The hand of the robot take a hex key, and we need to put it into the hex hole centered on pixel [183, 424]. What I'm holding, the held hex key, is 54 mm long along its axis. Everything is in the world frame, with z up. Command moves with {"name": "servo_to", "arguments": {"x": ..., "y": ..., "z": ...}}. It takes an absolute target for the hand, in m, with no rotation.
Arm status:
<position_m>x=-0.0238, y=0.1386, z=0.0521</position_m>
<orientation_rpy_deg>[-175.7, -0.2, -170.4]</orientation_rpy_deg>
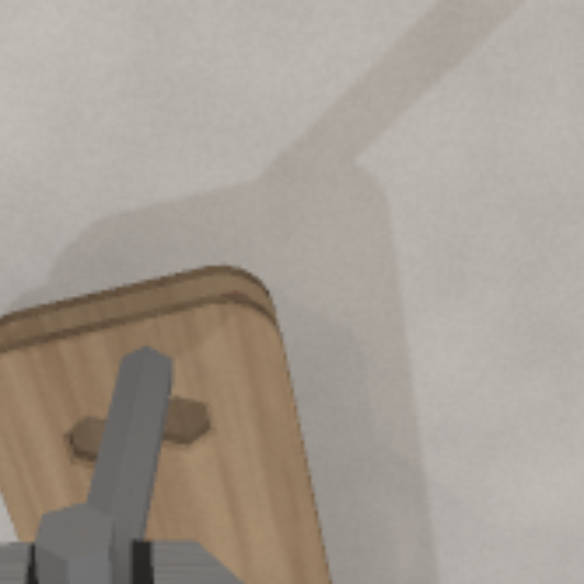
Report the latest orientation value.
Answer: [-175.7, -0.2, -170.4]
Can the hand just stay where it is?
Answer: {"name": "servo_to", "arguments": {"x": -0.0238, "y": 0.1386, "z": 0.0521}}
